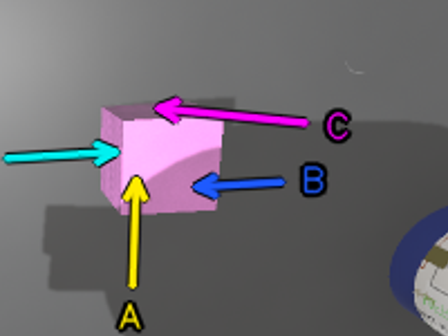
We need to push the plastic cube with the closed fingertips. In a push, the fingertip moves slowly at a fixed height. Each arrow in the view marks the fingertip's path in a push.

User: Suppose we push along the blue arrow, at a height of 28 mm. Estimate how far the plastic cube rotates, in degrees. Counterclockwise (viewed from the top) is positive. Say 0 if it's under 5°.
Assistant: -7

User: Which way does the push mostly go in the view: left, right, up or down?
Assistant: left

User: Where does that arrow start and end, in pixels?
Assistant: From (281, 182) to (197, 187)
